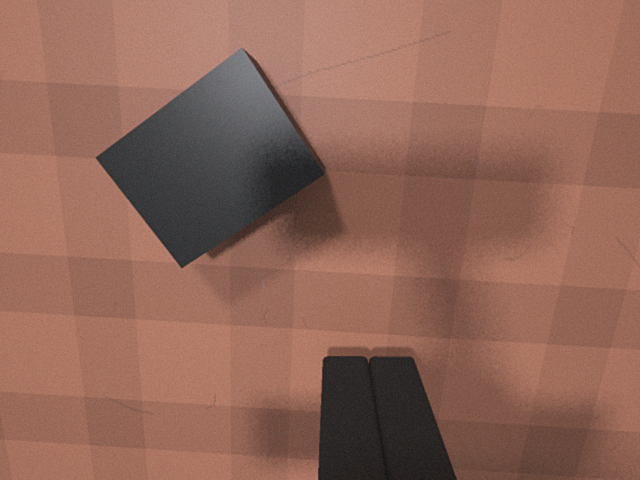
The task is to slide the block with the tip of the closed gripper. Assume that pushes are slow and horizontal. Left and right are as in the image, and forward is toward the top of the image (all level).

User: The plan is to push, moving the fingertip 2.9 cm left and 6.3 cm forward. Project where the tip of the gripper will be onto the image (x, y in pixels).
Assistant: (256, 142)

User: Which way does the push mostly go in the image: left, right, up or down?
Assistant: up

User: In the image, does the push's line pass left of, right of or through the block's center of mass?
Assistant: Right of it

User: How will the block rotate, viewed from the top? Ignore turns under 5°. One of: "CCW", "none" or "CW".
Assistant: CCW
